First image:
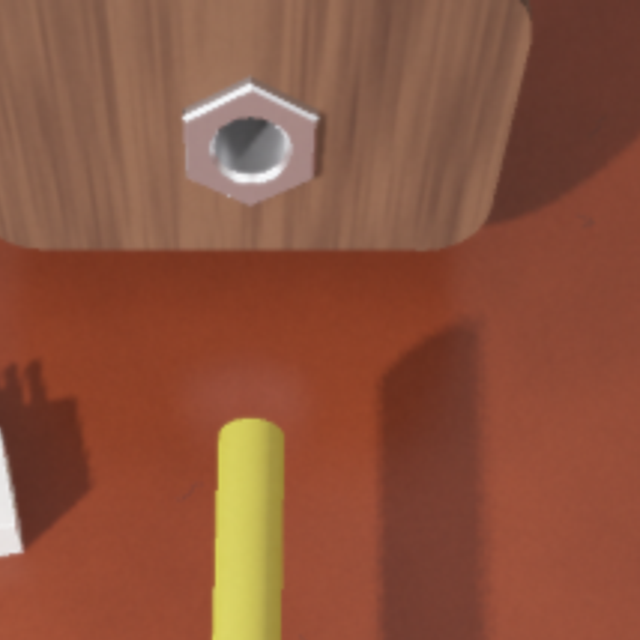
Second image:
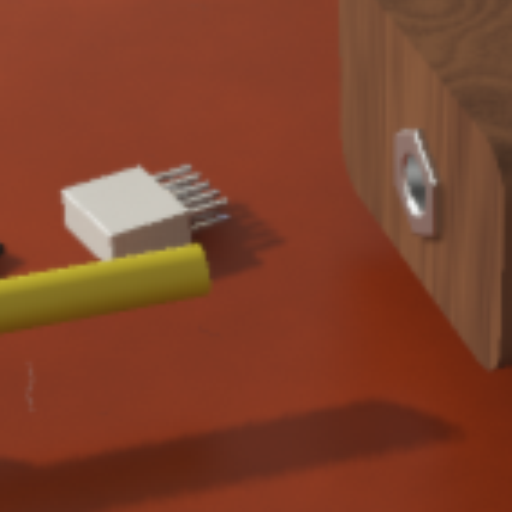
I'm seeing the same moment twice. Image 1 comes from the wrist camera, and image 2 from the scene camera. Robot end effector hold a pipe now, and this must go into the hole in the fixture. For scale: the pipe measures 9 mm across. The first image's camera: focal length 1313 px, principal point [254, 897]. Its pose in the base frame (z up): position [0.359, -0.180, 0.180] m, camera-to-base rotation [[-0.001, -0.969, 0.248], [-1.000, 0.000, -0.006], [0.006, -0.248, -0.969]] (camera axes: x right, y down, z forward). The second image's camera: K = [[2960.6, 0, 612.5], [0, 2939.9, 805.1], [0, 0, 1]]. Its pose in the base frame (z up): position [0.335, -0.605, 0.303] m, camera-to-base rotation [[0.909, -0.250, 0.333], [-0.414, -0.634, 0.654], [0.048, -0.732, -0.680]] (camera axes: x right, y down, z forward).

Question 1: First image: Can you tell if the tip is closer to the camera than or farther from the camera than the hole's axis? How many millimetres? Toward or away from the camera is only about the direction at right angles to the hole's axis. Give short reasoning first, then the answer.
The first image: tip at [251, 438], hole at [250, 150]
The second image: tip at [202, 269], hole at [413, 184]
Let g be the gap along the axis, d the offset away from the first image's camera, and s the offset to the right in the first image
s ≈ 0.1 mm
In the first image it looks 34.5 mm out along the axis: 0.72 g + 0.69 d = 34.5
In the second image it looks 7.6 mm across the axis (down is positive): 0.84 d + 0.54 s = 7.6
Solving: g = 39.3 mm, d = 9.0 mm
=> farther, 9.0 mm
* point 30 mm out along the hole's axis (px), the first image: [250, 337]
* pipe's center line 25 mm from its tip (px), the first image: [247, 603]
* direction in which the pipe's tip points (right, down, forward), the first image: [0.02, -0.97, 0.25]
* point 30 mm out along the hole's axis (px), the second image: [251, 215]
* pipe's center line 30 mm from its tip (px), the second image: [32, 301]
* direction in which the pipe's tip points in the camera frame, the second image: [0.92, -0.24, 0.32]
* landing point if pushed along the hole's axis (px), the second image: [413, 228]
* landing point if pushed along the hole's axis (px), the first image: [251, 199]

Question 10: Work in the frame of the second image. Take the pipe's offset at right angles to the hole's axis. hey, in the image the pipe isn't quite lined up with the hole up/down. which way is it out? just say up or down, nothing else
down

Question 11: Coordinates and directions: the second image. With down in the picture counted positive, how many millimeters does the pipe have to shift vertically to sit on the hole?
-7.5 mm
